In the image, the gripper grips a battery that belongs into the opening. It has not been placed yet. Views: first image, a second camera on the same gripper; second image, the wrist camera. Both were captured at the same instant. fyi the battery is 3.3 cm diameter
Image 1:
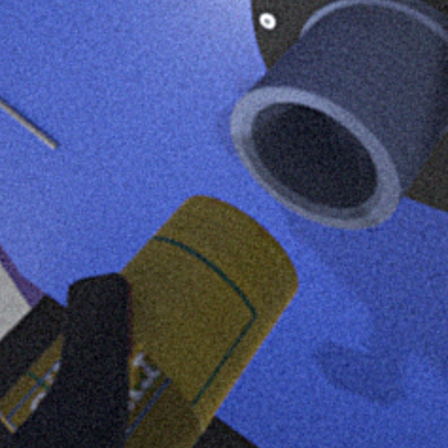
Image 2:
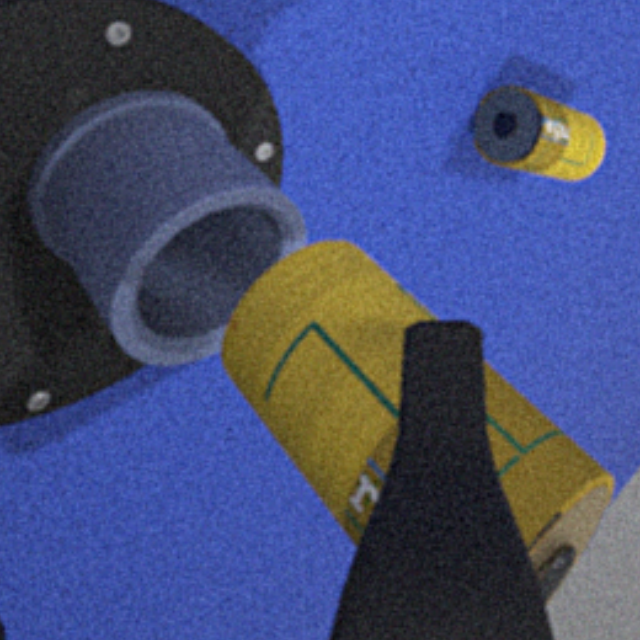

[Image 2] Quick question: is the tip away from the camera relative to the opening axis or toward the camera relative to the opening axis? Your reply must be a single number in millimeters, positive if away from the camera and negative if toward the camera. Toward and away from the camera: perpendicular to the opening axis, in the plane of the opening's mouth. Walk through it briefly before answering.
Image 2: tip at (299, 312), opening at (219, 278)
Image 1: tip at (236, 246), opening at (305, 161)
Let g be the gap along the axis, d the offset away from image 2's camera, and s the offset to the right in image 2
s ≈ 7.2 mm
In image 2 it looks 14.8 mm out along the axis: 0.75 g + 0.66 d - 0.02 s = 14.8
In image 1 it looks 26.1 mm out along the axis: 0.79 g - 0.42 d + 0.45 s = 26.1
Solving: g = 25.5 mm, d = -6.4 mm
So: -6.4
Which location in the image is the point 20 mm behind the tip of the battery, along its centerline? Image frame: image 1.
(186, 309)
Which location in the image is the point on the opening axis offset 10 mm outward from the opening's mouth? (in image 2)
(242, 306)
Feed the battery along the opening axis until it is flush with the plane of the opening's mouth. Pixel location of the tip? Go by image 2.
(233, 240)
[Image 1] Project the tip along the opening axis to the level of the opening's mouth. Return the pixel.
(290, 179)
